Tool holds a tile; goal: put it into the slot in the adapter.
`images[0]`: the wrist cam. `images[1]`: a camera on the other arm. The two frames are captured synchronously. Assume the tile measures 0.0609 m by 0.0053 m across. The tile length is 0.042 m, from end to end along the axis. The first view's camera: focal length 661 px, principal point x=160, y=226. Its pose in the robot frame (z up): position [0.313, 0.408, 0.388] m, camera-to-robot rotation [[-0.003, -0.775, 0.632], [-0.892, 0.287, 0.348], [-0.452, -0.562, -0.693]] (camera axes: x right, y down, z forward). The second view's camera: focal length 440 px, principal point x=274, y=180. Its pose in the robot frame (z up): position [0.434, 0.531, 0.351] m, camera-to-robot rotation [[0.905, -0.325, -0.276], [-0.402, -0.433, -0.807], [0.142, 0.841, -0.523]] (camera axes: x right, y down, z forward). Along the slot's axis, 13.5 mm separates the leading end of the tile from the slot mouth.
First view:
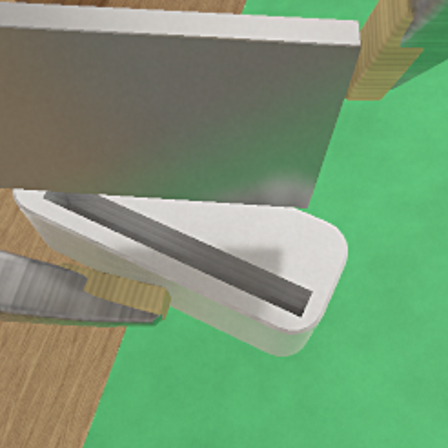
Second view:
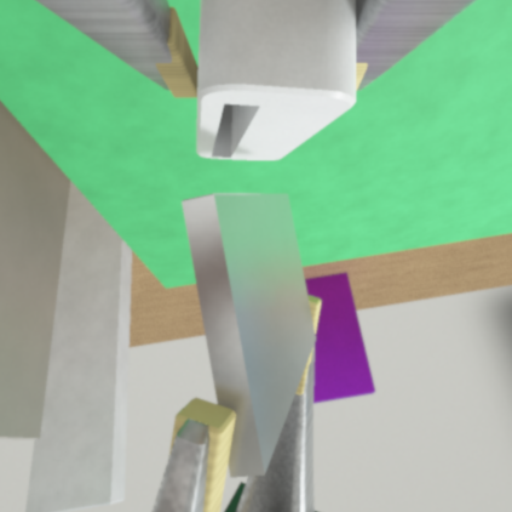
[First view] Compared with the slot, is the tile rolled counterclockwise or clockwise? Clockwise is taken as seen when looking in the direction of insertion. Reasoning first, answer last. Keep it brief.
Across its leading end, its midline runs from x=0, y=177 to x=307, y=197
Matched to the slot, that would run from x=23, y=132 to x=296, y=249
So it's rolled about 23° counterclockwise
Answer: Counterclockwise
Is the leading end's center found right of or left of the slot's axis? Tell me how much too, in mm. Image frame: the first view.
Left, 1.4 mm
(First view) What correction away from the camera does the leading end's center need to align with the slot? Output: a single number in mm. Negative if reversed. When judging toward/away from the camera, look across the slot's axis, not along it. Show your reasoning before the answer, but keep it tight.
The first view: leading end at x=152, y=187, slot at x=171, y=242
The second view: leading end at x=250, y=195, slot at x=228, y=138
Let g be the gap along the axis, d the offset away from the first view's camera, and s the offset to the right in the first view
s ≈ -1.4 mm
In the first view it looks 11.4 mm out along the axis: 0.34 g + 0.94 d + 0.01 s = 11.4
In the second view it looks 12.3 mm out along the axis: 0.98 g - 0.11 d + 0.15 s = 12.3
Solving: g = 13.6 mm, d = 7.2 mm
Answer: -7.2
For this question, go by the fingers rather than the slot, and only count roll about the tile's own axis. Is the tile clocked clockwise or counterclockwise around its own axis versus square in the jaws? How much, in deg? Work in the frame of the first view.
Clockwise, 4°
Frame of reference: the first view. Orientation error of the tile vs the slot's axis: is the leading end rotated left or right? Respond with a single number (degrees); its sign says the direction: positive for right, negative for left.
-7
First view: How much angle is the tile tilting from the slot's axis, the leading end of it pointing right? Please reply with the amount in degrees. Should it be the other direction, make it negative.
-7
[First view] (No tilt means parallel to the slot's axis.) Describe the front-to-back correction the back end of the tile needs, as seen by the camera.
Leaning toward the camera
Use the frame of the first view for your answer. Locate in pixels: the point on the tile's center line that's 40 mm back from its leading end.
x=148, y=29
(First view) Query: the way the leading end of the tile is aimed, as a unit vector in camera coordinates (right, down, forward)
[0.00, 0.53, 0.85]
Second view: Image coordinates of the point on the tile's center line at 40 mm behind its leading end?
x=285, y=380
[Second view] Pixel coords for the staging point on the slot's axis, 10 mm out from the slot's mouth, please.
x=227, y=181
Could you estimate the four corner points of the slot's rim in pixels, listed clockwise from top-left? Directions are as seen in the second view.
x=224, y=103, x=260, y=105, x=231, y=157, x=211, y=156
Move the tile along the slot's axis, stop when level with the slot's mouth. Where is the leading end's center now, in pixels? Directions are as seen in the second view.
x=252, y=135
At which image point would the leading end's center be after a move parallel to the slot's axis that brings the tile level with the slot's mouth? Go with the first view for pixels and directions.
x=158, y=213
